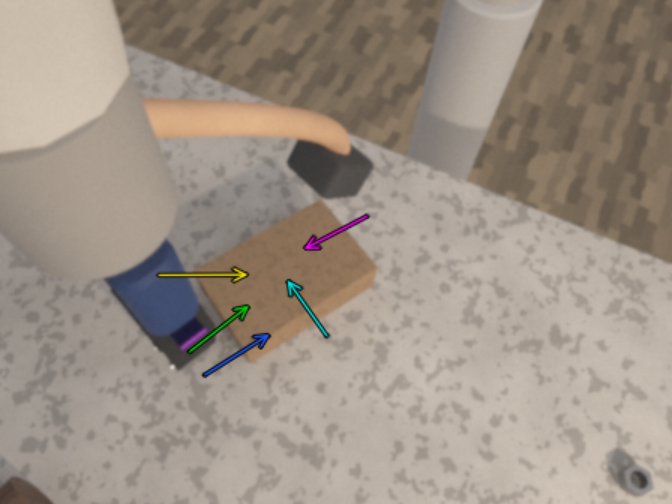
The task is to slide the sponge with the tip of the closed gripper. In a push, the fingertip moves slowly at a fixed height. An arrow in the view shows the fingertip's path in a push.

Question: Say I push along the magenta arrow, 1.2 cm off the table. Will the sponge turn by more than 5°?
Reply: Yes.
